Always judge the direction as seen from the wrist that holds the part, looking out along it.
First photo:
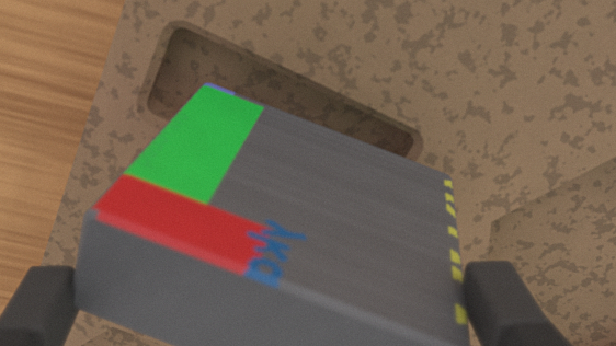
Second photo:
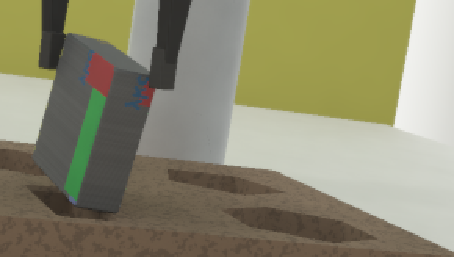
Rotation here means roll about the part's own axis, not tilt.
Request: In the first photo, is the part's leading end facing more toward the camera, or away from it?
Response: away
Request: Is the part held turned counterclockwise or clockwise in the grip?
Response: clockwise
